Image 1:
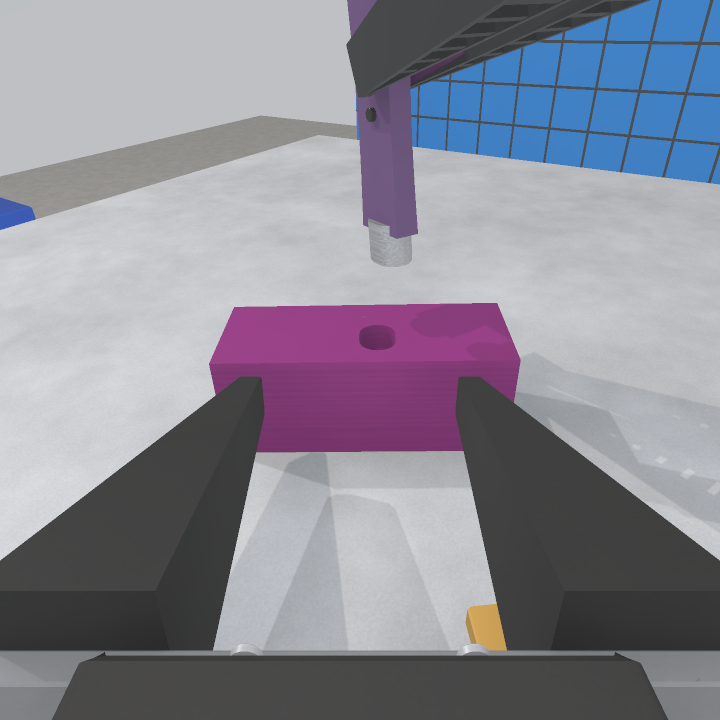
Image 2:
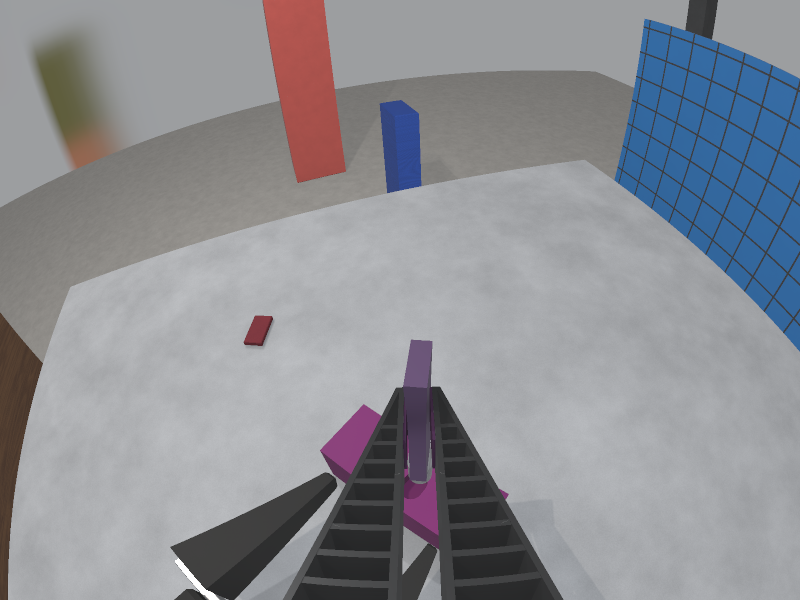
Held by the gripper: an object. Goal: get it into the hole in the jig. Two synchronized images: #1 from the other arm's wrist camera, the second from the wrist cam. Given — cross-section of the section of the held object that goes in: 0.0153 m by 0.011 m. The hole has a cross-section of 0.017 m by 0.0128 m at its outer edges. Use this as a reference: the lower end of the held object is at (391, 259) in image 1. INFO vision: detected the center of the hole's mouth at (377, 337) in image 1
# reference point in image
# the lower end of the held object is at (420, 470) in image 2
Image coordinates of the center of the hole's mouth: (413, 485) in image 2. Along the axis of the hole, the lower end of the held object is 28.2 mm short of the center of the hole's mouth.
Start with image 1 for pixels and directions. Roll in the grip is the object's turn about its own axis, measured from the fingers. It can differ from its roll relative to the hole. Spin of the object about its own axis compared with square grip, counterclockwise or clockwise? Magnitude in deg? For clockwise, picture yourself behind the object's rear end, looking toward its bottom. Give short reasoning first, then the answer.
Across its bottom, its midline runs from (377, 263) to (405, 256)
Square in the fingers, that would run from (378, 264) to (403, 255)
So it's rolled about 7° clockwise
=> clockwise, 7°
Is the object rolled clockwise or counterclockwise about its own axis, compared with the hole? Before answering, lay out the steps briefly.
Across its bottom, its midline runs from (377, 263) to (405, 256)
Matched to the hole, that would run from (374, 261) to (407, 258)
So it's rolled about 30° counterclockwise
=> counterclockwise
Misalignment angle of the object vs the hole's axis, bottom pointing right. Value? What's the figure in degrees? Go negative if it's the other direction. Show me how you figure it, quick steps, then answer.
Bottom at (391, 259)
30 mm back along its center line: (385, 161)
If it were straight, that would be at (391, 162)
The difference has a component of 5.7 px left
At about 3.44 px/mm, that's 5.7 / 3.44 = 1.7 mm
Its rear end leans asin(1.7 / 30) = 3° that way, so its bottom points right
=> 3
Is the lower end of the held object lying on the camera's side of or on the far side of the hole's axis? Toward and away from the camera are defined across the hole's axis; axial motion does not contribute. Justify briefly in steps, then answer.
Image 1: bottom at (391, 259), hole at (377, 337)
Image 2: bottom at (420, 470), hole at (413, 485)
Let g be the gap along the axis, d the offset away from image 1's camera, and s the offset to the right in image 1
s ≈ 4.6 mm
In image 1 it looks 24.6 mm out along the axis: 0.86 g + 0.52 d - 0.01 s = 24.6
In image 2 it looks 4.0 mm across the axis (right is positive): 0.67 d + 0.74 s = 4.0
Solving: g = 28.1 mm, d = 0.9 mm
=> far side
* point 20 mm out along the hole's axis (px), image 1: (377, 284)
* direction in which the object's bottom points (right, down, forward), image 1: [0.08, 0.87, 0.48]
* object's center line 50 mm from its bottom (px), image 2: (419, 411)
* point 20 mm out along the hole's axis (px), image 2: (412, 472)
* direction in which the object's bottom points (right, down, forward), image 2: [0.05, 0.77, 0.63]
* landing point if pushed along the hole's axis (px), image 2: (421, 488)
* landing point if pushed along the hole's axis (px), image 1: (390, 335)
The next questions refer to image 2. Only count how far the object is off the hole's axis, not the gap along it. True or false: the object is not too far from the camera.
True
